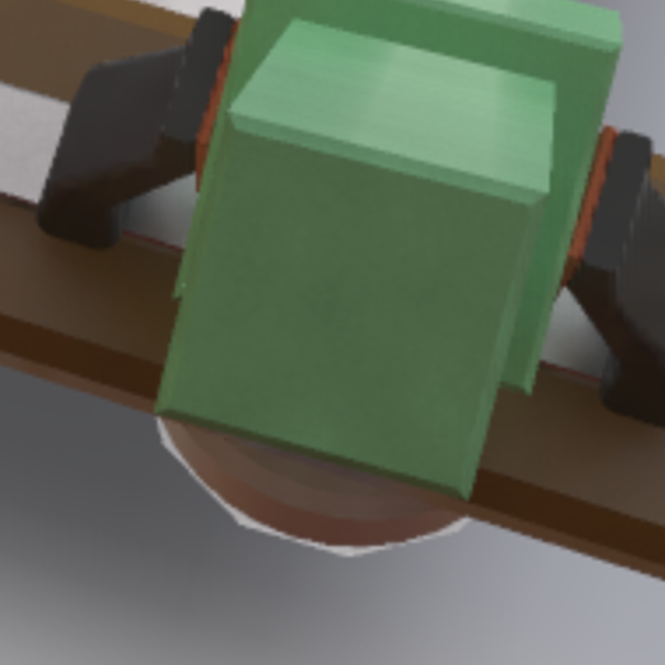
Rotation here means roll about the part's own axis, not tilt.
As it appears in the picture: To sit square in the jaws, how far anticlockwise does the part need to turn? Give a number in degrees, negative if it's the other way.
-3
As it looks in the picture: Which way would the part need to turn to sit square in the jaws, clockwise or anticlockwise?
clockwise
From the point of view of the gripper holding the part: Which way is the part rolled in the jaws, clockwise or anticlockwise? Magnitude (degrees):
clockwise, 3°
